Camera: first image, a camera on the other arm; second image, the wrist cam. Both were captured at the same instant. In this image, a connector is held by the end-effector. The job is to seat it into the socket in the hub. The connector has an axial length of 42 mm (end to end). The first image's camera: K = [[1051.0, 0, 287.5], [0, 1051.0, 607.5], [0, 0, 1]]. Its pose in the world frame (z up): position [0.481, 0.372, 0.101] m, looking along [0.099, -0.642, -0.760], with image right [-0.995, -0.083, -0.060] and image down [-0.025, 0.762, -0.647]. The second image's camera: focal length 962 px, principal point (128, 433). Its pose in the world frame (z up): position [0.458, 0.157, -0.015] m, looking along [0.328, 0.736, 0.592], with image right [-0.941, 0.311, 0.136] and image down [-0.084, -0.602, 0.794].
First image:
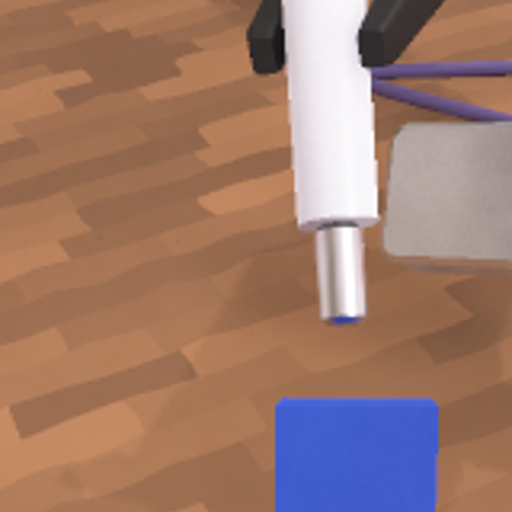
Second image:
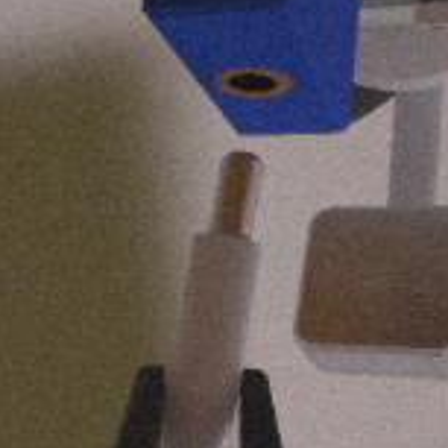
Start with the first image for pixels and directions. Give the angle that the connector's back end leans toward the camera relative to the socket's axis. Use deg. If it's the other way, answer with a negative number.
-1

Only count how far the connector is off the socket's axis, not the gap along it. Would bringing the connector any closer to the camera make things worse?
Yes

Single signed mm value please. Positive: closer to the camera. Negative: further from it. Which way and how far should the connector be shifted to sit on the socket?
-2.4

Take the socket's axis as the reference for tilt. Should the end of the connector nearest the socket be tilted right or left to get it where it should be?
left

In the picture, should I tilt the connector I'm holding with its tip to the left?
Yes
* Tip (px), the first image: (344, 325)
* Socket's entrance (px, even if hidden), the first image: (351, 400)
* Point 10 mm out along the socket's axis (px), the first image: (353, 311)
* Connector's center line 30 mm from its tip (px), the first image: (326, 42)
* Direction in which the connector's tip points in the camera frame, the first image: [0.07, 0.99, 0.15]
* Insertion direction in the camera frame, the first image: [-0.01, 0.98, 0.18]
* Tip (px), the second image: (243, 156)
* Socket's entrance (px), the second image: (252, 83)
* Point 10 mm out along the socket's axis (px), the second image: (245, 164)
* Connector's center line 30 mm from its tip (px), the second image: (201, 392)
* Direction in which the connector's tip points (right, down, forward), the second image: [0.17, -0.98, 0.00]
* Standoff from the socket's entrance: 8.2 mm
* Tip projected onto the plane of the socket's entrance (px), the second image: (249, 90)
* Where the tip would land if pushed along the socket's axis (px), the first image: (343, 400)
